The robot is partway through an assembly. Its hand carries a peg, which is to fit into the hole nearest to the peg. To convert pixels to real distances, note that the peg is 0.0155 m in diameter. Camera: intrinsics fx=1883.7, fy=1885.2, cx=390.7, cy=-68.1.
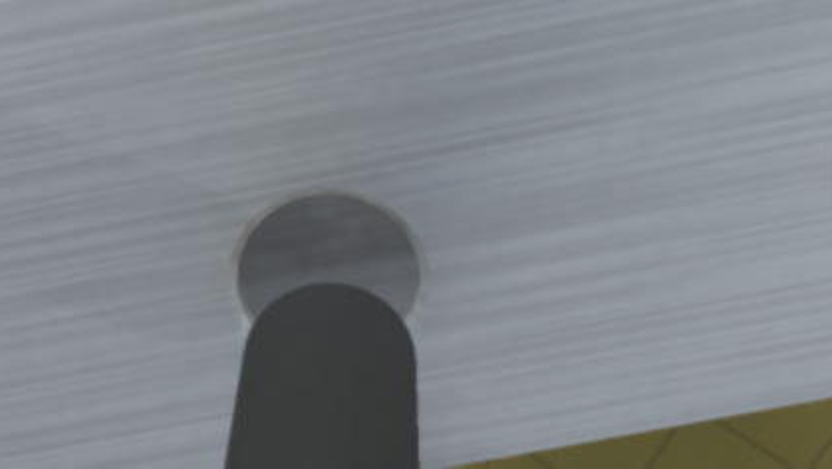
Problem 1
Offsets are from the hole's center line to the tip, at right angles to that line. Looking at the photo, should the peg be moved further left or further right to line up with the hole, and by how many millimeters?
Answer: Further left, 0.6 mm
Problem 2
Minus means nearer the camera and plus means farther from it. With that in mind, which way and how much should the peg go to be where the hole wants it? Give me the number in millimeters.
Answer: -3.3 mm
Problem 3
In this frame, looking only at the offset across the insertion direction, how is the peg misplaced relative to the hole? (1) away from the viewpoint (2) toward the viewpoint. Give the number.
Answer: 1
